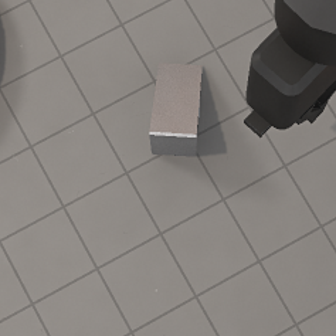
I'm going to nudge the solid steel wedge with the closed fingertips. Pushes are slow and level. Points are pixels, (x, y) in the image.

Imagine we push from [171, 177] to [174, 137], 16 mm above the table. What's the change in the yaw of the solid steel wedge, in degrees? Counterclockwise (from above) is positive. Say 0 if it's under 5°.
0
